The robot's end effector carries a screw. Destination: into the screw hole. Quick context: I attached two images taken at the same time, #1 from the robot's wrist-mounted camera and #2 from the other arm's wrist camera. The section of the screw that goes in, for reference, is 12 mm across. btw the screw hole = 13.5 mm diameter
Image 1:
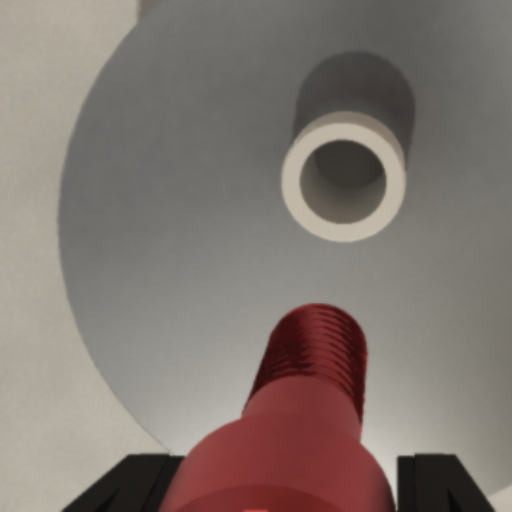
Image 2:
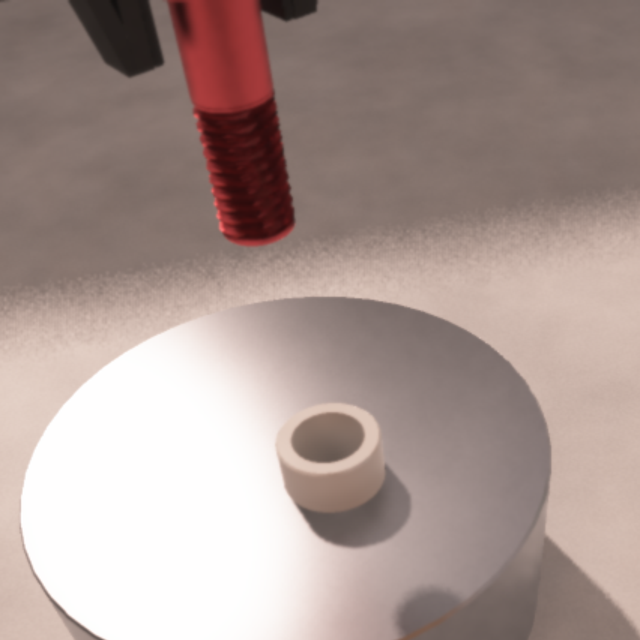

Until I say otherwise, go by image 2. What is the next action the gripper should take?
Move the screw 5 mm right and 11 mm toward the camera. Then push it straight in.
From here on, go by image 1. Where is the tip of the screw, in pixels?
(318, 348)
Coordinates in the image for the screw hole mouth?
(343, 182)
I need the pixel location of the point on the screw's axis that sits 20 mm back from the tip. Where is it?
(300, 431)
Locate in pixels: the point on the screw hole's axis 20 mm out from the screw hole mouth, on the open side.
(334, 215)
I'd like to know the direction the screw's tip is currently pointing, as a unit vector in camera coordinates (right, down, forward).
[0.00, -0.18, 0.98]
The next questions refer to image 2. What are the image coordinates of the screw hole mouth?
(327, 437)
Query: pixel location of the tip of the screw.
(259, 227)
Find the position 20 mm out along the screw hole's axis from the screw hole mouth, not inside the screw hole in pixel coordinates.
(312, 346)
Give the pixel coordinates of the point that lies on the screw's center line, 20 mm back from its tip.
(232, 94)
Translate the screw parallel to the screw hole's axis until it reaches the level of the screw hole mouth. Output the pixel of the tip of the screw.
(294, 402)
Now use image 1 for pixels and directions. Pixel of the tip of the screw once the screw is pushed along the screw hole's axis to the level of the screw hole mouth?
(338, 257)
